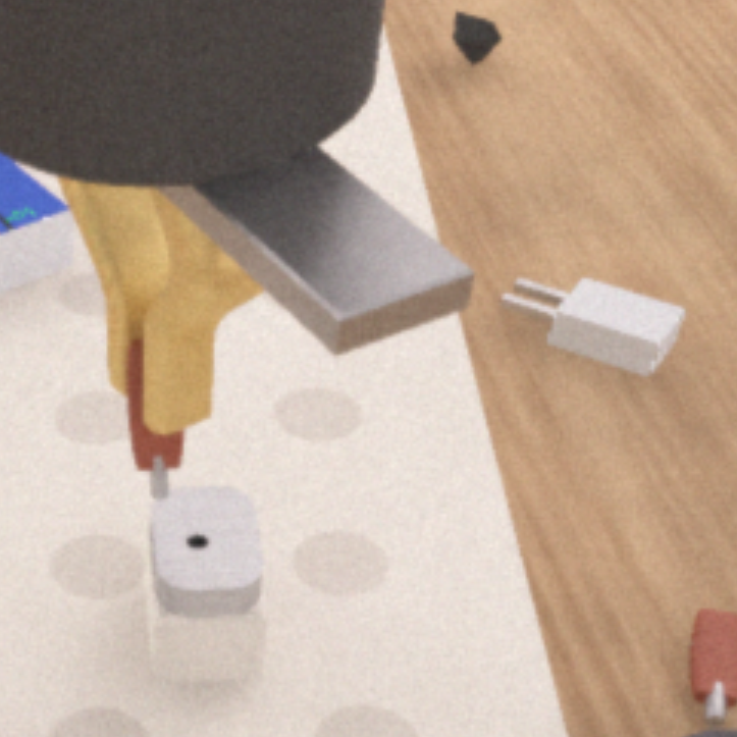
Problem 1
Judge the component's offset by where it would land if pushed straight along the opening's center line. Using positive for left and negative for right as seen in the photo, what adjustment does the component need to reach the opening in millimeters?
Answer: -7.6 mm

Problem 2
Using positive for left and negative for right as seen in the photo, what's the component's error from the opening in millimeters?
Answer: +7.6 mm

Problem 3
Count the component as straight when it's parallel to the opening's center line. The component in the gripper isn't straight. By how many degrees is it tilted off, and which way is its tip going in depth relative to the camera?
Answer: 6°, tip toward the camera

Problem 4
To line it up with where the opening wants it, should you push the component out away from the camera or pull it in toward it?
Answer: Push out
